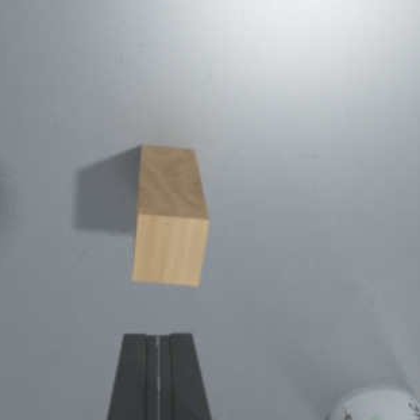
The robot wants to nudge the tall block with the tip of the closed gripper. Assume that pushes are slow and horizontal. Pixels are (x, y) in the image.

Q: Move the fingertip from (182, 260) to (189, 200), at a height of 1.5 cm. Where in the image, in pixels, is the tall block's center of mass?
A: (166, 207)

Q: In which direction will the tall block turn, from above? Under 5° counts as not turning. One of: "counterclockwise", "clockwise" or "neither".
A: counterclockwise
